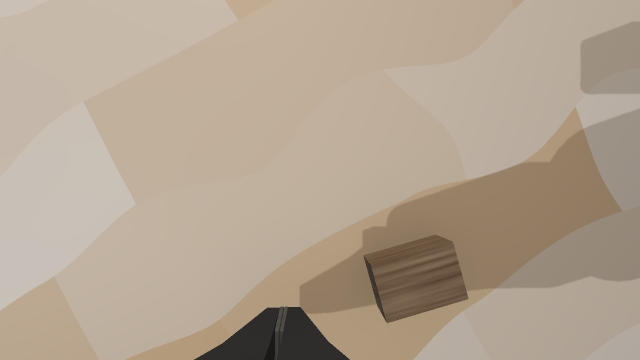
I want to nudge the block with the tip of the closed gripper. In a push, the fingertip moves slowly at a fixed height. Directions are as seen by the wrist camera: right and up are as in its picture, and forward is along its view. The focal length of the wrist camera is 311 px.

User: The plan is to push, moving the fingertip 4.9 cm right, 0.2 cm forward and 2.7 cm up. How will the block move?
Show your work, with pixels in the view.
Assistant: The push goes from [284, 321] to [399, 256].
In the view, it goes mostly right.
The center of mass is at [412, 275]. Projected to the push's height, it's at [416, 278].
The push's line passes above the center of mass.
Pushing right, above the center of mass, turns it clockwise.
Answer: It slides, and turns clockwise by about 30° (seen from above).

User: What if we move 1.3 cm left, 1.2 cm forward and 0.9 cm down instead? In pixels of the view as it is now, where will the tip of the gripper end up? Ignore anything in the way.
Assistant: [258, 329]
